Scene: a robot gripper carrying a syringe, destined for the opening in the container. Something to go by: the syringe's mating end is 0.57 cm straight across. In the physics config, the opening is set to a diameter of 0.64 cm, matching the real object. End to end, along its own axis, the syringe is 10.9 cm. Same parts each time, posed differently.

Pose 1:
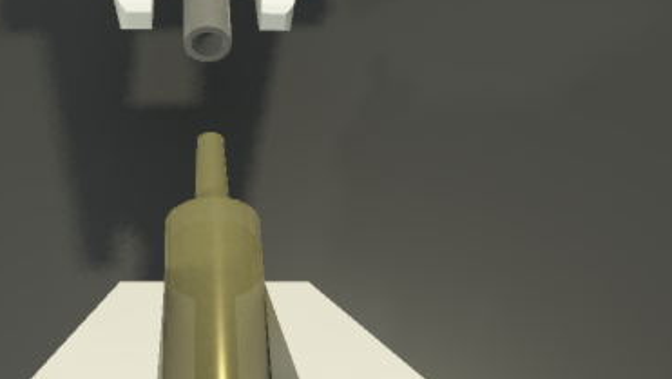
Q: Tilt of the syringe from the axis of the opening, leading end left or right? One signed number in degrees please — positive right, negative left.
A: 0
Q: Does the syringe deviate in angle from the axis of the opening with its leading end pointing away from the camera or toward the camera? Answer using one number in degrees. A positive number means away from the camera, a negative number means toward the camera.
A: 0
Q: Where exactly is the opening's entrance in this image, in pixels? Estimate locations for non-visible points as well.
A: (207, 44)
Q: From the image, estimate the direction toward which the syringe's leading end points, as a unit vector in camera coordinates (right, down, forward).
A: [-0.02, -0.73, 0.68]

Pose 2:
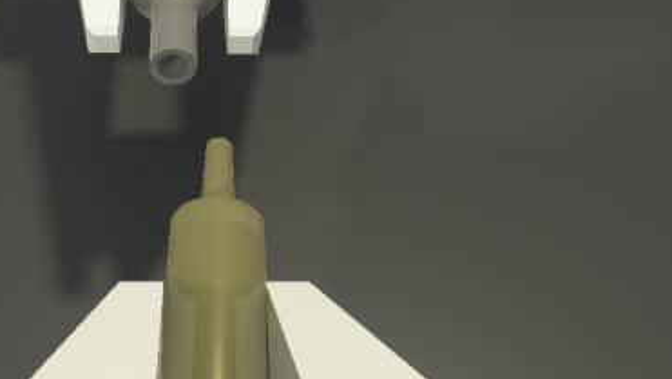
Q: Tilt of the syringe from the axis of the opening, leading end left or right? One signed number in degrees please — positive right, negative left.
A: 3
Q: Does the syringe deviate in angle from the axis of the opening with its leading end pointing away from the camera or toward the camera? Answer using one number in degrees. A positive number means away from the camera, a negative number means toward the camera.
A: 1
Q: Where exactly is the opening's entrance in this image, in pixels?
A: (173, 67)
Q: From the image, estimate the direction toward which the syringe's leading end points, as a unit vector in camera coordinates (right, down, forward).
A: [0.03, -0.69, 0.72]

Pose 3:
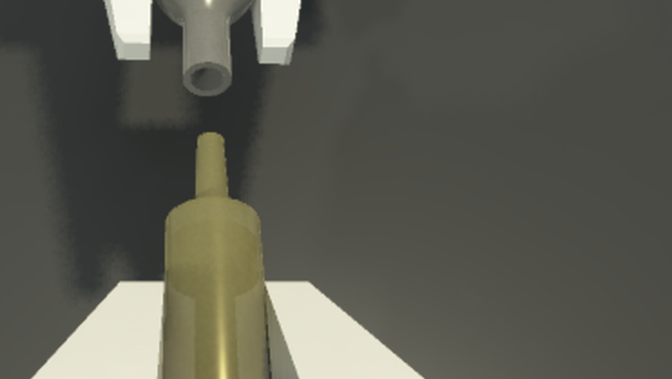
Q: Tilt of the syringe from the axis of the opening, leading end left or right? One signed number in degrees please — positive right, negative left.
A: 0
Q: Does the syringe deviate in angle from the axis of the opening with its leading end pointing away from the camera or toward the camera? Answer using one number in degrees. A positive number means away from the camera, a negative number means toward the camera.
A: 0
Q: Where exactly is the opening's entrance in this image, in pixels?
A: (207, 79)
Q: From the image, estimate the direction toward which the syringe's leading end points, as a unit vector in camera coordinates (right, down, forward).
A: [-0.02, -0.73, 0.68]

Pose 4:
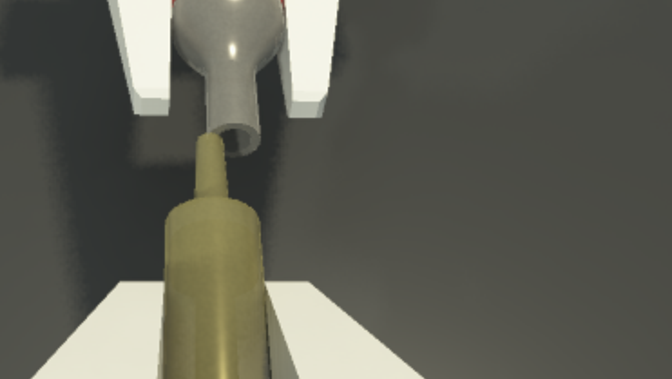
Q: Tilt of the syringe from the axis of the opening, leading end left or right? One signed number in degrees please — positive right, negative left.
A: 0
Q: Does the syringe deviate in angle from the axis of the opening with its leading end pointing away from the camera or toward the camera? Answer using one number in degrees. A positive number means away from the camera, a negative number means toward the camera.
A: 0
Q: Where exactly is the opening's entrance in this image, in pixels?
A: (233, 140)
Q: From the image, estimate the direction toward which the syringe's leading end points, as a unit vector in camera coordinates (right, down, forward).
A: [-0.02, -0.73, 0.68]

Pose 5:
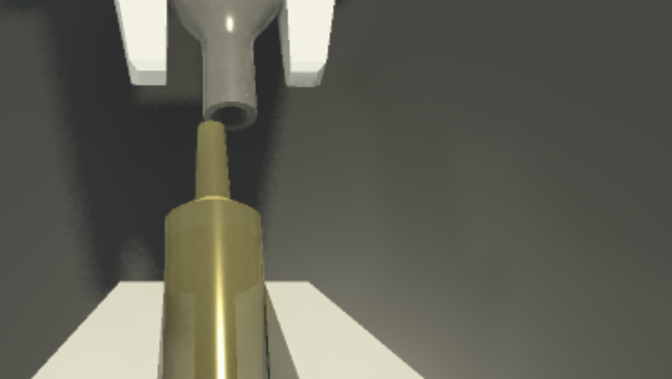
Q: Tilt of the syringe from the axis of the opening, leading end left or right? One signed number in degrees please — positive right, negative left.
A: 0
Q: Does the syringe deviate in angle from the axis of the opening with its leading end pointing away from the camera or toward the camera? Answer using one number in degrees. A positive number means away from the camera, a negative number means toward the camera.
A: 0
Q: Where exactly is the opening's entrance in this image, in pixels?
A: (230, 116)
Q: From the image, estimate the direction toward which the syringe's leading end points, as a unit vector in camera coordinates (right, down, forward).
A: [-0.01, -0.82, 0.57]

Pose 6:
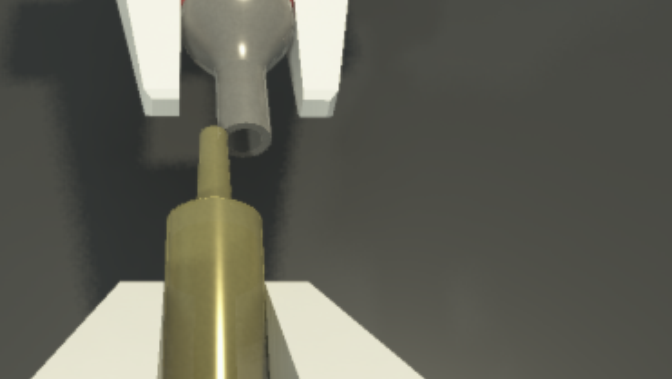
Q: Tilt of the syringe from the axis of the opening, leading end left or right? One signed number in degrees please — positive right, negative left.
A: 1
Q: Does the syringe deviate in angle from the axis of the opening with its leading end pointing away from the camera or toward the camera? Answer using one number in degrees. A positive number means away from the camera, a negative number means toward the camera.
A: -4
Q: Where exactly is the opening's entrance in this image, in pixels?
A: (244, 140)
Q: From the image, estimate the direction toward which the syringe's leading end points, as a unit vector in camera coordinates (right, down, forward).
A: [0.00, -0.78, 0.62]

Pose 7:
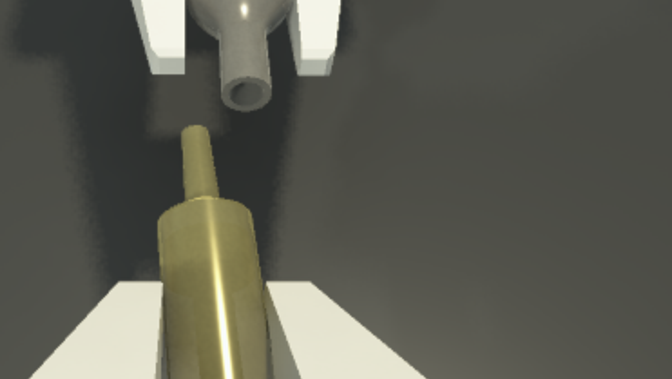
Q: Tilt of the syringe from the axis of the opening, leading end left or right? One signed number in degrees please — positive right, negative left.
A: -4
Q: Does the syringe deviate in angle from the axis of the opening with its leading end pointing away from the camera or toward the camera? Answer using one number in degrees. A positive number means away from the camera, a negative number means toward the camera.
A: -5
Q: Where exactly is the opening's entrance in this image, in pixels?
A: (246, 94)
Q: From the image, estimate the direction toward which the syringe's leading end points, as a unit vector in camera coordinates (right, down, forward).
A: [-0.10, -0.79, 0.61]

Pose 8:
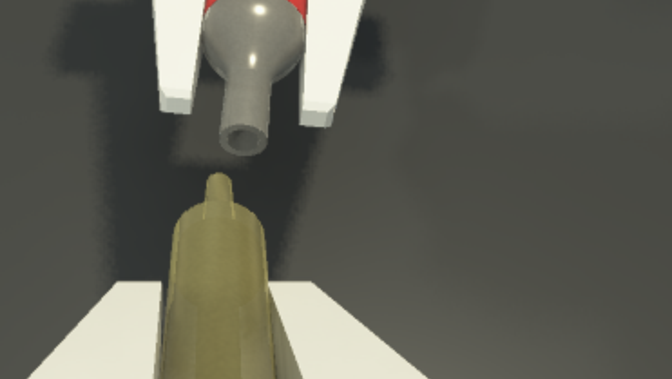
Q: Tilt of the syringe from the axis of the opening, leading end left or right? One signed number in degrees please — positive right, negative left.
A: -4
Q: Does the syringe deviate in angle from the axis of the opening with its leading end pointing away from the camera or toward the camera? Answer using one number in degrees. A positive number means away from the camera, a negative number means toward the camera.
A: 21
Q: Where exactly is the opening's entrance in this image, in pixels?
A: (243, 140)
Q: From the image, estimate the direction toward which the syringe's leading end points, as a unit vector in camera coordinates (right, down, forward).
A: [0.02, -0.43, 0.90]
